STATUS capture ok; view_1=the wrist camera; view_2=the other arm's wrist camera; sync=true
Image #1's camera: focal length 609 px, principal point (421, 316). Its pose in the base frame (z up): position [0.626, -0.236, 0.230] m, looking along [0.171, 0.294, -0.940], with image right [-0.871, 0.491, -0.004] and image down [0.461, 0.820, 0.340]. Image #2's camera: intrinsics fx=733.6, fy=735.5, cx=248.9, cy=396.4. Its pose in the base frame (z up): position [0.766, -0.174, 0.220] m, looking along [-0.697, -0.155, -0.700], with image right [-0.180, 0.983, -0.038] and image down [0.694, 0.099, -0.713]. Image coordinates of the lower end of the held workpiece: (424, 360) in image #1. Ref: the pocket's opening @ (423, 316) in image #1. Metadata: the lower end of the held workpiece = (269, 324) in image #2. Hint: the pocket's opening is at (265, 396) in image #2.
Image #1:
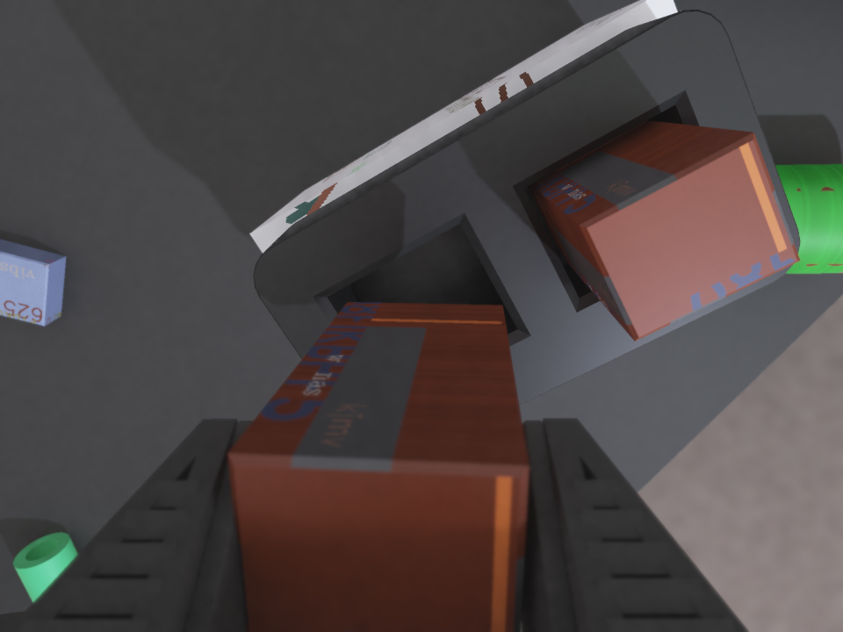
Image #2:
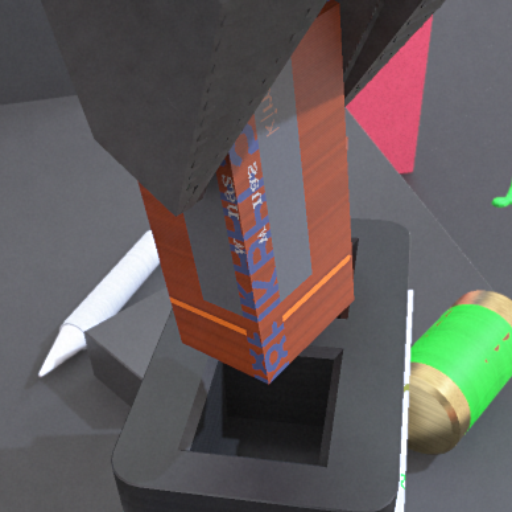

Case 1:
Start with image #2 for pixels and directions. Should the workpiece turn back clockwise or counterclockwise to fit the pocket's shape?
counterclockwise
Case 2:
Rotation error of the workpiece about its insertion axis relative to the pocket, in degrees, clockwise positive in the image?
+29.2
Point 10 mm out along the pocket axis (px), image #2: (264, 363)
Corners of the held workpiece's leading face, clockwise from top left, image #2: (188, 344), (269, 274), (348, 303), (268, 383)
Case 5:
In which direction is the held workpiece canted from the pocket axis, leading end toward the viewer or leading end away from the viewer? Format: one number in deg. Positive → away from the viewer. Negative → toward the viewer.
1.2
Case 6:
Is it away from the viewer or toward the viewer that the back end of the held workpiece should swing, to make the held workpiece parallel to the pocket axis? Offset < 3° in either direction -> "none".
none
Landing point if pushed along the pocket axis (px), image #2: (270, 397)
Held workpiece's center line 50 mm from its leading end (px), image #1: (388, 516)
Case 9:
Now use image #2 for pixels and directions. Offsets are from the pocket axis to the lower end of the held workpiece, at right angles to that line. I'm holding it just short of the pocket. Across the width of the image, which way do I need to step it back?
To the left.
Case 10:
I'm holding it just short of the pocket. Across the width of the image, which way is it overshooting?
To the right.
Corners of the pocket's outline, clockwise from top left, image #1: (325, 299), (460, 225), (519, 332), (389, 398)
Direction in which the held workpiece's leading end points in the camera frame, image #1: [0.09, -0.28, 0.96]
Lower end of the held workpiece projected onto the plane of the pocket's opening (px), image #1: (424, 321)
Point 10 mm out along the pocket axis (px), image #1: (423, 332)
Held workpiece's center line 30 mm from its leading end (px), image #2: (248, 194)
